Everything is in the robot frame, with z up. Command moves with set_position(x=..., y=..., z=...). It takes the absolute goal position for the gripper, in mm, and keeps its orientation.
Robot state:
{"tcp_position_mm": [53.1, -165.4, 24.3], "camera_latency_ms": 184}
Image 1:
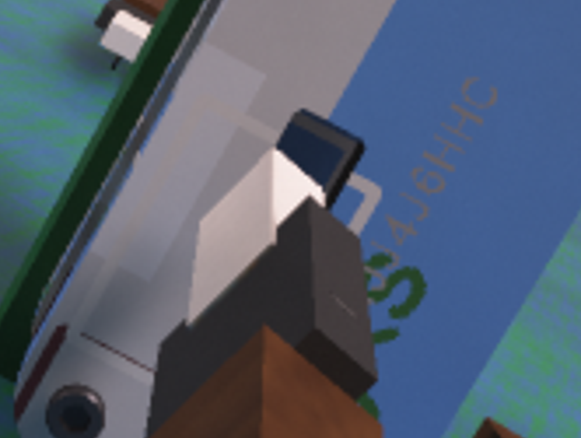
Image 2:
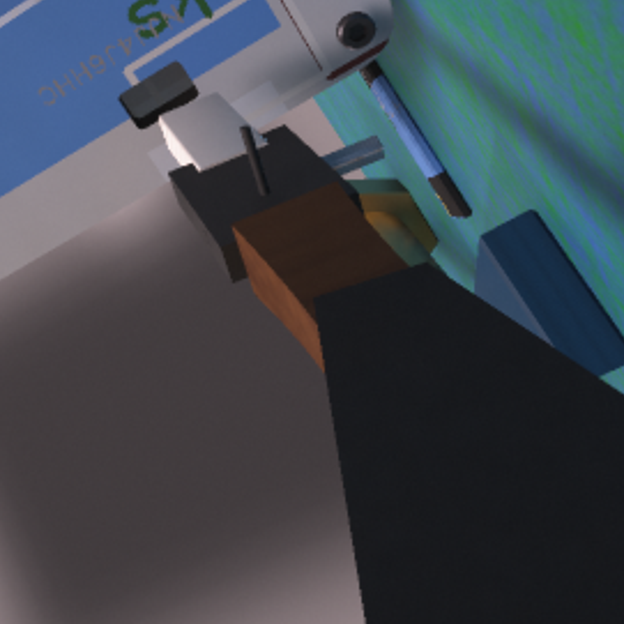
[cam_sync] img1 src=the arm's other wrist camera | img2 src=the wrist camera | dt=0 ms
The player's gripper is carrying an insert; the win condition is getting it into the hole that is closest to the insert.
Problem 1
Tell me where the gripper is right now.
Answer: [53.1, -165.4, 24.3]

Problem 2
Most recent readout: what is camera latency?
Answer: 184 ms
